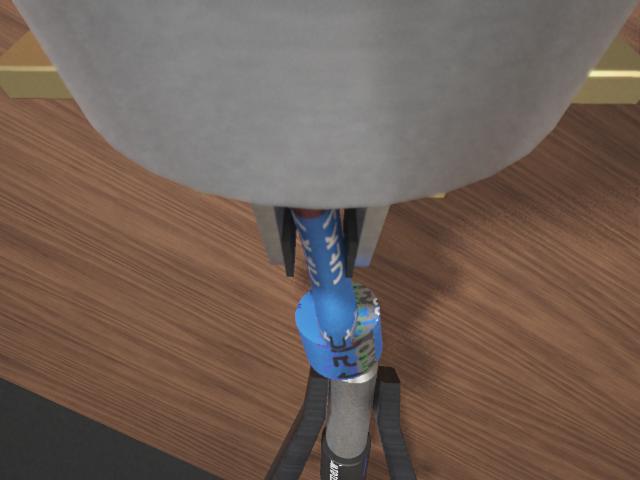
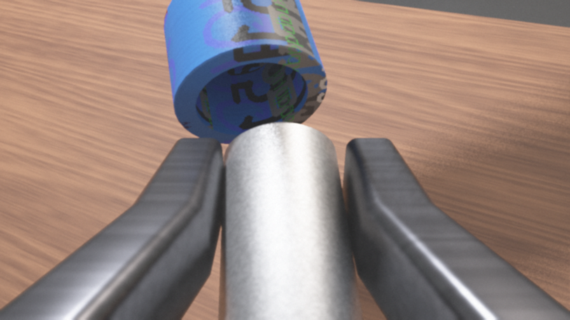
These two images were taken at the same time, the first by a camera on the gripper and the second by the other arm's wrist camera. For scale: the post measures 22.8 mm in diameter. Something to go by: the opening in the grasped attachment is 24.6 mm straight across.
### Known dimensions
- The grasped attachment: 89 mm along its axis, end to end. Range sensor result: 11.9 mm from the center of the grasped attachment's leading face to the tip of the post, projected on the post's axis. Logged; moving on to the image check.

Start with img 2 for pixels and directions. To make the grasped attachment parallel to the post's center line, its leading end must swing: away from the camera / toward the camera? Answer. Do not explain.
Toward
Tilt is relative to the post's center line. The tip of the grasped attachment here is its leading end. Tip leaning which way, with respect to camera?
Away from the camera.
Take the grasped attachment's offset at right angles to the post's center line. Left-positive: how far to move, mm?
-5.2 mm
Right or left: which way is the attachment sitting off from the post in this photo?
left
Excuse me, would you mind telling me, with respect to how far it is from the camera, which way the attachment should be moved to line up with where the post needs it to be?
Farther from the camera
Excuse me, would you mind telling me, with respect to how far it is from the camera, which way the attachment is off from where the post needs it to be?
Too near the camera
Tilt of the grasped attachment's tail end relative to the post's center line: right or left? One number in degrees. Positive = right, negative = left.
-10
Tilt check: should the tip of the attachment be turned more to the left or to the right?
left
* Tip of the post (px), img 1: (353, 359)
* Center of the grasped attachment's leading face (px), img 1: (343, 344)
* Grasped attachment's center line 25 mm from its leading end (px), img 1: (336, 306)
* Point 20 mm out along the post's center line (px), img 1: (356, 327)
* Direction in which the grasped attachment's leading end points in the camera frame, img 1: [0.17, 0.78, 0.61]
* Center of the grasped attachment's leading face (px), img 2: (253, 102)
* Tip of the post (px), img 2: (279, 152)
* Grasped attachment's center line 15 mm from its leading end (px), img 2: (241, 52)
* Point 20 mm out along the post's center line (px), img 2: (275, 84)
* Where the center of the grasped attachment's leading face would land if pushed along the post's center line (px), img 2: (253, 145)
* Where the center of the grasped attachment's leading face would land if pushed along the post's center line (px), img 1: (342, 363)
